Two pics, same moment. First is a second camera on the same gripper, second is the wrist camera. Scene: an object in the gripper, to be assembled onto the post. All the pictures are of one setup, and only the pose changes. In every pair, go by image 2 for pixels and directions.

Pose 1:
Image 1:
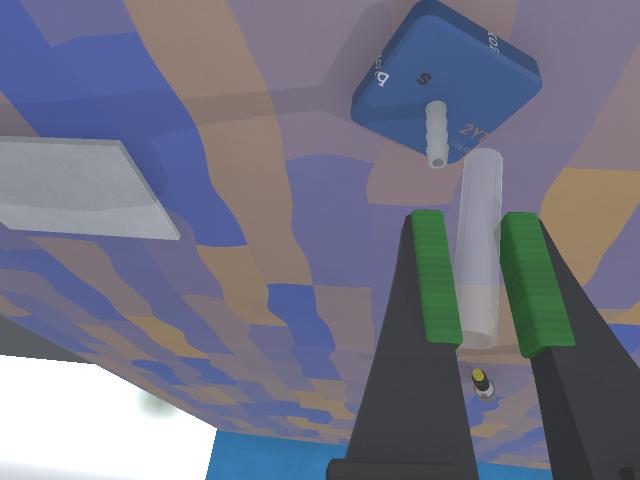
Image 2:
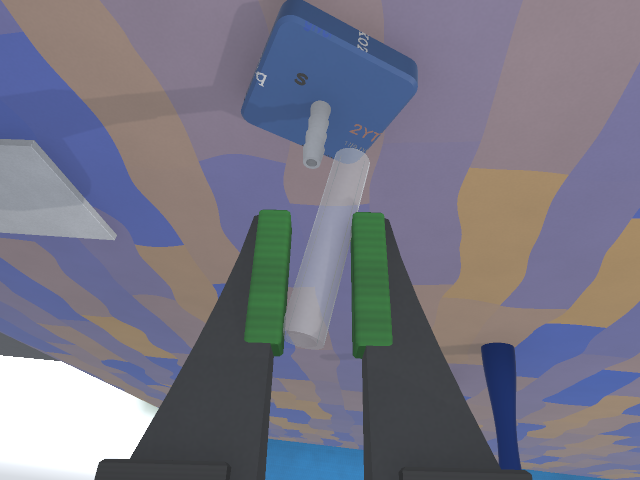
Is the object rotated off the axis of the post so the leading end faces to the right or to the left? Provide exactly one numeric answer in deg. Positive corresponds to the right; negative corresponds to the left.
7
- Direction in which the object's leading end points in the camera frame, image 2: [0.24, -0.82, 0.52]

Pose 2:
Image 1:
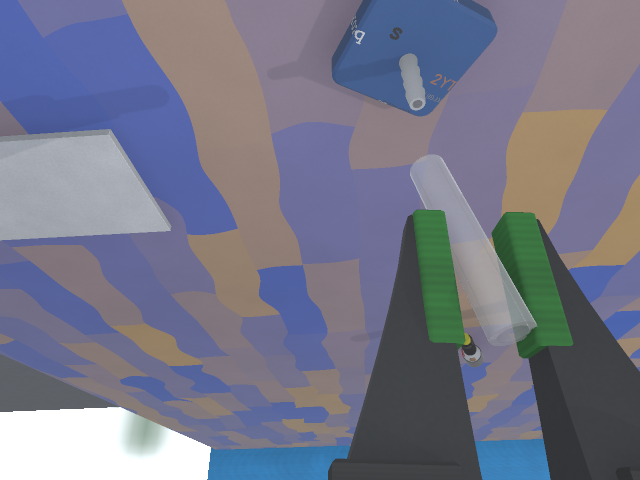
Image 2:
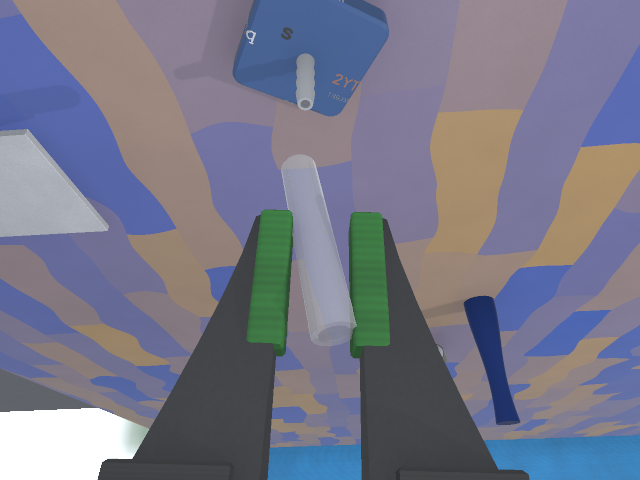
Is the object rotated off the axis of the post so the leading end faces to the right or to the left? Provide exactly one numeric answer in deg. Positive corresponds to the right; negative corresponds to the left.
-9
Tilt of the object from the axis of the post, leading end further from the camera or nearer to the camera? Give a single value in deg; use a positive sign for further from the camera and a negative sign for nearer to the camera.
7
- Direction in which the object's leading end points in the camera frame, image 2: [-0.17, -0.75, 0.64]

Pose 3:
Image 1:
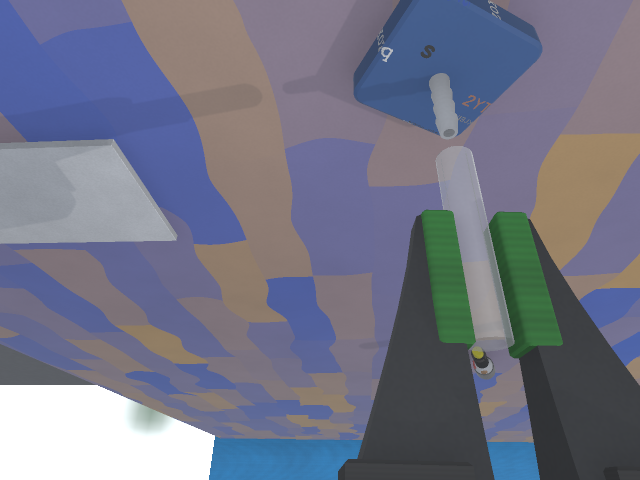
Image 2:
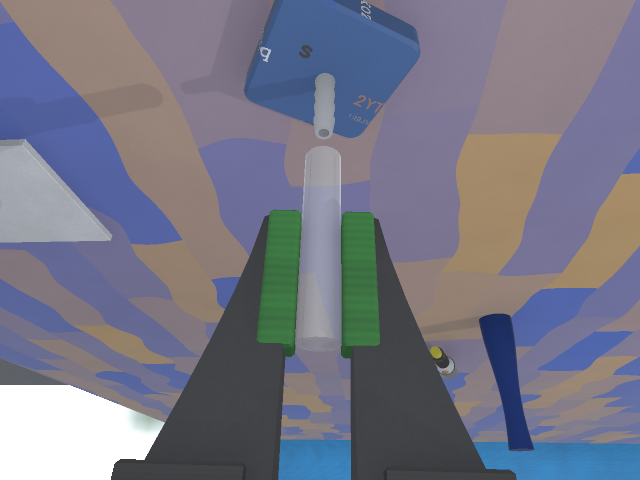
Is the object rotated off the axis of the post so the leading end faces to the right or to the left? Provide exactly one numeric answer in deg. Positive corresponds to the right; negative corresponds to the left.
0
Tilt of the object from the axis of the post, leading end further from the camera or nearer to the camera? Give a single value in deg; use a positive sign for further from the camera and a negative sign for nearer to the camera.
0
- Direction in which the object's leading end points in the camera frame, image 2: [0.02, -0.85, 0.53]

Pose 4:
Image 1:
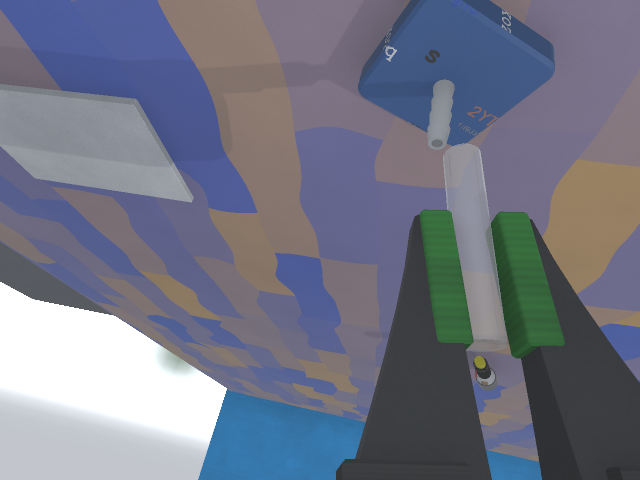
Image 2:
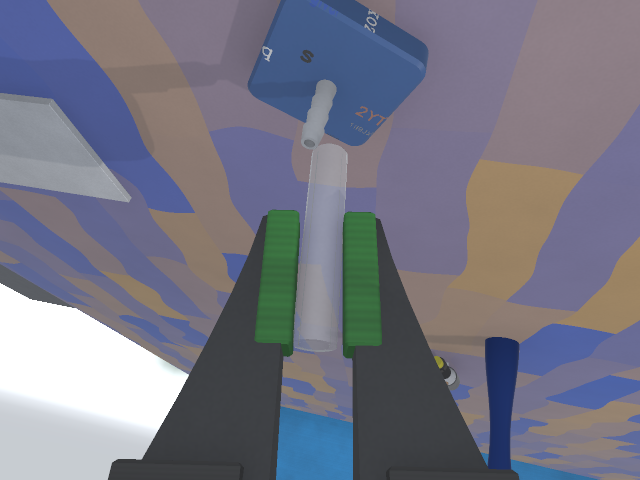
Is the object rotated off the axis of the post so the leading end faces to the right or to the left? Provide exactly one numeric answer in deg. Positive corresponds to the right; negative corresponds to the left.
-8
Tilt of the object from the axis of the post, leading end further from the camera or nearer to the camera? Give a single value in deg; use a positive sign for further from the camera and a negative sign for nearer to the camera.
2
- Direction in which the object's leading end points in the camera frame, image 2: [0.08, -0.87, 0.48]

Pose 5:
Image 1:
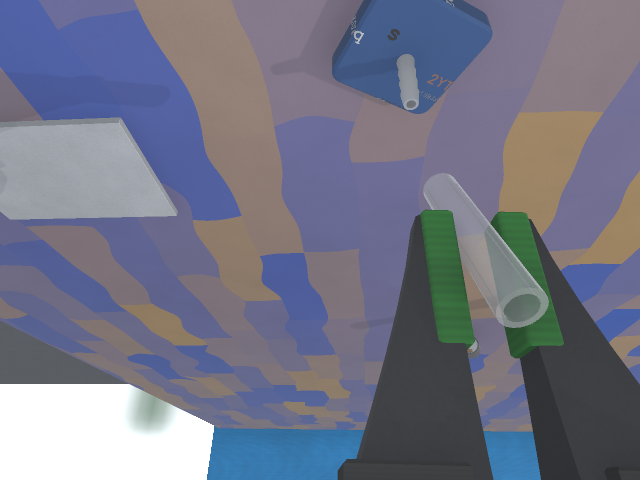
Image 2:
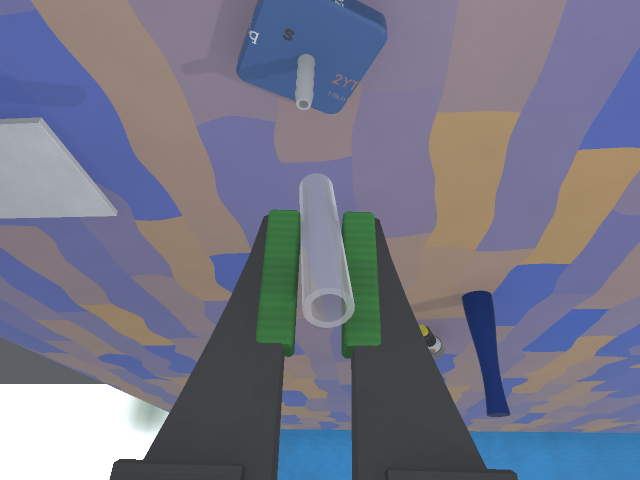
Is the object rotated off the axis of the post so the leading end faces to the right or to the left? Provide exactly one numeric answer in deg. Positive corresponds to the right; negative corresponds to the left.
-3
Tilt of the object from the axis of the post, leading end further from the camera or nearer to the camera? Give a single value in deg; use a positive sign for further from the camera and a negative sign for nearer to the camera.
26
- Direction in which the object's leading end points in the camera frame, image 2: [-0.05, -0.53, 0.85]

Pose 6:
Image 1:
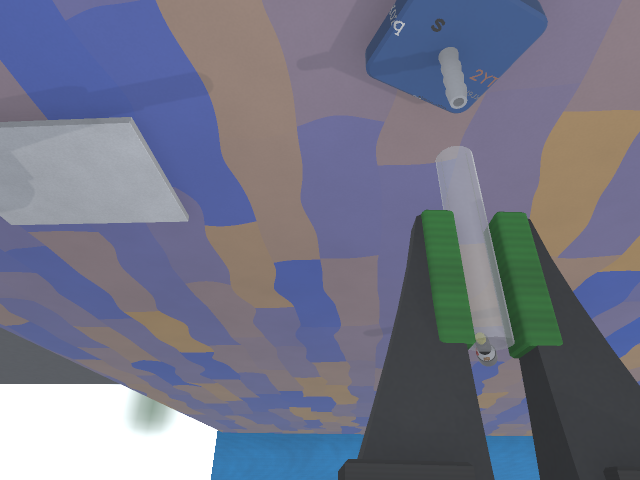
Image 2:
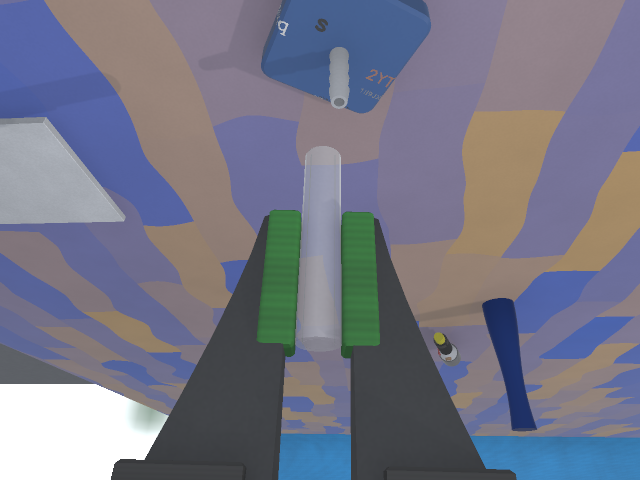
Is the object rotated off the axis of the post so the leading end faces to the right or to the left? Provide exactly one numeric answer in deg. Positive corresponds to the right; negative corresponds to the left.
0
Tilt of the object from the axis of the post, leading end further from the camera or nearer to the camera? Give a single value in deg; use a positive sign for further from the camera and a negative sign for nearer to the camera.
0
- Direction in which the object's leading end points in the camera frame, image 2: [0.02, -0.85, 0.53]
